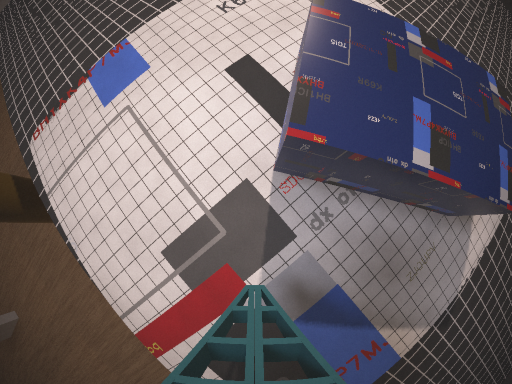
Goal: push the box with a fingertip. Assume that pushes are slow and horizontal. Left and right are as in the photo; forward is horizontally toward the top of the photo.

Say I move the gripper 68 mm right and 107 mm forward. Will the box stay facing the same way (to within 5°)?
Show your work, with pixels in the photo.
The push goes from (254, 288) to (373, 85).
In the photo, it goes mostly up.
The center of mass is at (408, 119). Projected to the push's height, it's at (415, 114).
The push's line passes left of the center of mass.
Pushing up, left of the center of mass, turns it clockwise.
Answer: No.

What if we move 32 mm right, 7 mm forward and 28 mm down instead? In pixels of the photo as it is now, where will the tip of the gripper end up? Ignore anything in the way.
(309, 261)

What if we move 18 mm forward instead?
(254, 250)

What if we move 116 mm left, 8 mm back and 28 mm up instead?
(31, 289)

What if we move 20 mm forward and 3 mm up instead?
(254, 247)

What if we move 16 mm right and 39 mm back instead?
(286, 355)

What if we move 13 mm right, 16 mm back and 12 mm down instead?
(278, 308)
